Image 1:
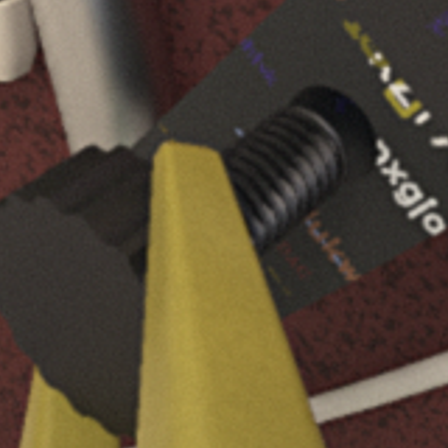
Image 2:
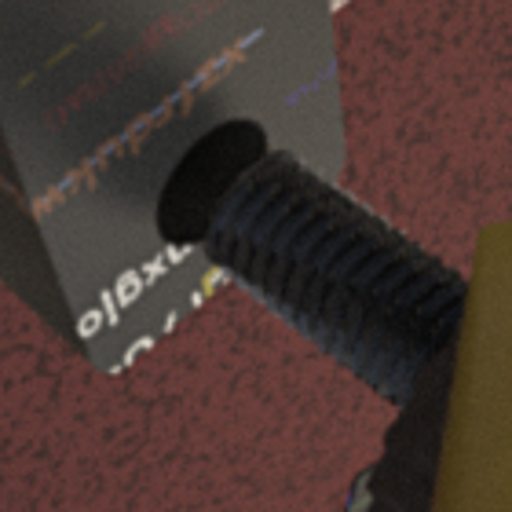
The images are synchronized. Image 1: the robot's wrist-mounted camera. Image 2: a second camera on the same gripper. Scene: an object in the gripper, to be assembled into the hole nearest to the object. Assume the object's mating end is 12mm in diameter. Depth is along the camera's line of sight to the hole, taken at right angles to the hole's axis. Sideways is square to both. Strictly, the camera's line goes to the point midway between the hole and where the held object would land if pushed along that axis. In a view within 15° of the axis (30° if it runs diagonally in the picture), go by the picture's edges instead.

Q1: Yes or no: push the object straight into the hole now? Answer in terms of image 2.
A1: Yes. It's lined up and straight, so push it straight in.
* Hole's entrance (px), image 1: (331, 135)
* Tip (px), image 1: (308, 149)
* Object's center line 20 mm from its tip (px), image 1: (195, 238)
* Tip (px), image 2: (250, 206)
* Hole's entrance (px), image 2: (213, 183)
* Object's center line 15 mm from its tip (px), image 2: (382, 306)
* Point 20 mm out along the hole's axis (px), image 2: (386, 315)
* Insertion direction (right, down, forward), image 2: [-0.75, -0.45, 0.48]
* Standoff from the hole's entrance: 4 mm
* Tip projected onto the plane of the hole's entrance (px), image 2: (216, 180)
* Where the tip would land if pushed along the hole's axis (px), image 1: (329, 132)
